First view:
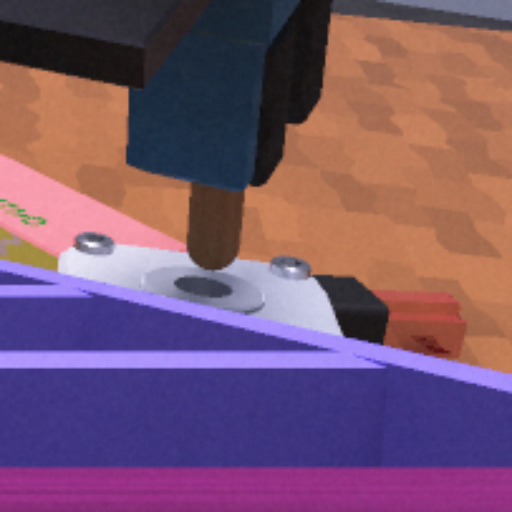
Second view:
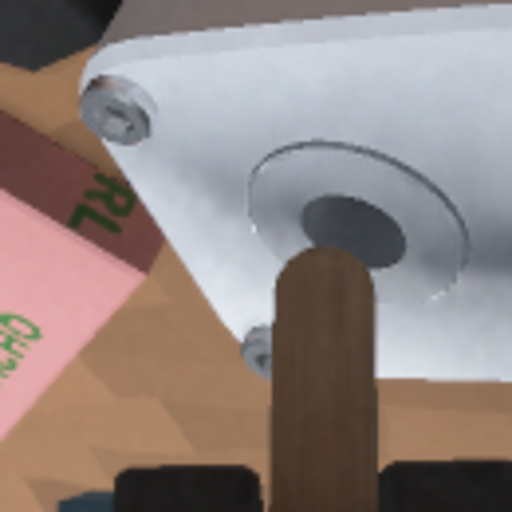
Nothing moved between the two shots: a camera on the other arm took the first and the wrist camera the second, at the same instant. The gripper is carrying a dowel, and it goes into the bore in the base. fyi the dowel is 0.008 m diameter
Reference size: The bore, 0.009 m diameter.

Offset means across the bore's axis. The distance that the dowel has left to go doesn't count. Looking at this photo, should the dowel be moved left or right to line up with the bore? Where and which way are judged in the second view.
It should be moved right.
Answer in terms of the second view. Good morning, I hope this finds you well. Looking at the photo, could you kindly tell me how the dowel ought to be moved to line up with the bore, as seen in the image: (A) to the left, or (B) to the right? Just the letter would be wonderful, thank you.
B
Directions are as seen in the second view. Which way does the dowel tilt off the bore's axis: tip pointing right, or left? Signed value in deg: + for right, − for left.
-18
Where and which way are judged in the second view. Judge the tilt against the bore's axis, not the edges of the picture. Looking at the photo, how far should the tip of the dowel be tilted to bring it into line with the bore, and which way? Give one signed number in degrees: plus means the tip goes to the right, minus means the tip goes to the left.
18°
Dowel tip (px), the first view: [211, 265]
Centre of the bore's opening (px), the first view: [203, 286]
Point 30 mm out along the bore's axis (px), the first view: [237, 98]
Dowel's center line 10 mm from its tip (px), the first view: [215, 212]
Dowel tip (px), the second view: [324, 257]
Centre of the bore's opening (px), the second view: [353, 233]
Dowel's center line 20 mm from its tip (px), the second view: [323, 473]
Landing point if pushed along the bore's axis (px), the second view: [337, 226]
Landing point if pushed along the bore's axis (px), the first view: [207, 285]
